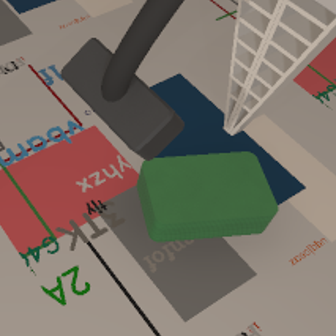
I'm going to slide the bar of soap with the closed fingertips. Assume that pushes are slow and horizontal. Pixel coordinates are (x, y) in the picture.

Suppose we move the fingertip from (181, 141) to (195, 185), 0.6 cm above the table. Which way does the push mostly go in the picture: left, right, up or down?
down

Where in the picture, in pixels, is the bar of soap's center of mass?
(203, 195)

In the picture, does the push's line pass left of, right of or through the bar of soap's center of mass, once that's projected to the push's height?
Through it

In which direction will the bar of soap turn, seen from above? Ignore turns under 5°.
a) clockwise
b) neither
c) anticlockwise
b
